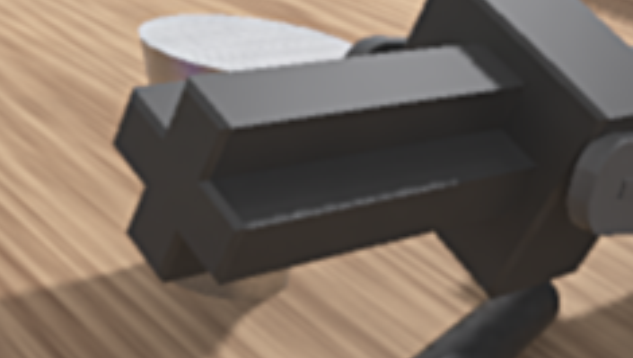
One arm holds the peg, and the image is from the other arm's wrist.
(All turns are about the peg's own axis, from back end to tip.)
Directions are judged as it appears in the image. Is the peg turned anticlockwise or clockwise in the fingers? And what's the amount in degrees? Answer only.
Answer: 21° clockwise
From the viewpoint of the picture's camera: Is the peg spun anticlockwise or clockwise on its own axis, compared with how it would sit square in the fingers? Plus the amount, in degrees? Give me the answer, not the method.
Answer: 21° clockwise
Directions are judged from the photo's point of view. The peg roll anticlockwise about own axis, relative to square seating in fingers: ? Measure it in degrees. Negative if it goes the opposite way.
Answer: -21
